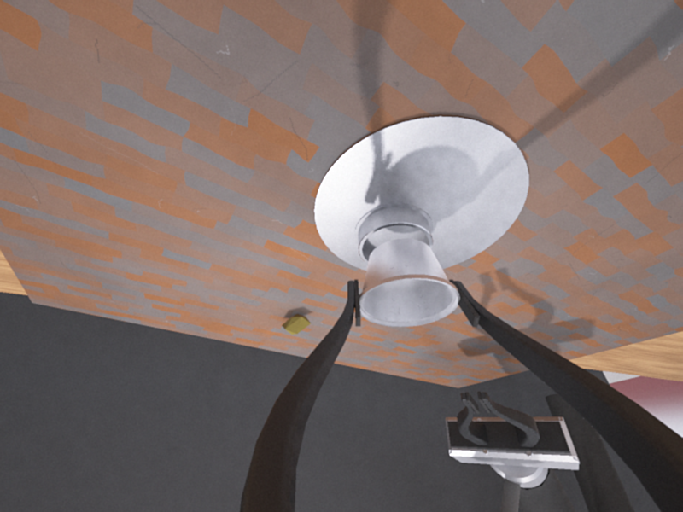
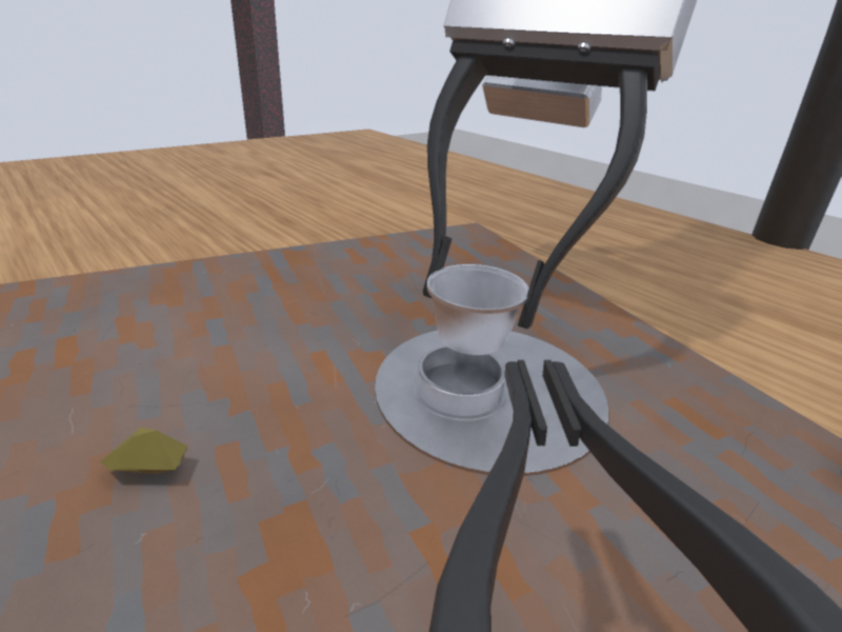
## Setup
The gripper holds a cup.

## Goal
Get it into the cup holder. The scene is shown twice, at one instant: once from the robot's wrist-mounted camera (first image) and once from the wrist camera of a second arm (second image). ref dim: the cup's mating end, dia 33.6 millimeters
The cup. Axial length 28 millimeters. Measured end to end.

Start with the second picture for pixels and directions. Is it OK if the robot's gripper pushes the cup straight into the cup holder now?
No. Shift the cup 3 mm left and 8 mm towards the camera. Then guide it straight in.

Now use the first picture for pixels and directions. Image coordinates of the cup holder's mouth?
(395, 248)

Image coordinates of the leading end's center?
(400, 259)

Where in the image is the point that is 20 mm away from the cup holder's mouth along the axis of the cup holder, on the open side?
(399, 277)

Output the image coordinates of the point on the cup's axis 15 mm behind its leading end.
(403, 283)

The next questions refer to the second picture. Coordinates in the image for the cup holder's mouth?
(461, 367)

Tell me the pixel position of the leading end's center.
(472, 335)

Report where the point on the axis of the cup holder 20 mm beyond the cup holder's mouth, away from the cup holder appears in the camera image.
(465, 333)

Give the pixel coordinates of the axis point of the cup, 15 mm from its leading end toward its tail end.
(475, 309)

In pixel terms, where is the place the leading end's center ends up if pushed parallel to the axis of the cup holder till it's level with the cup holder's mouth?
(469, 359)

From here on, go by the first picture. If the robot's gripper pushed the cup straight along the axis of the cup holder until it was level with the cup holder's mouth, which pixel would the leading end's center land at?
(397, 239)
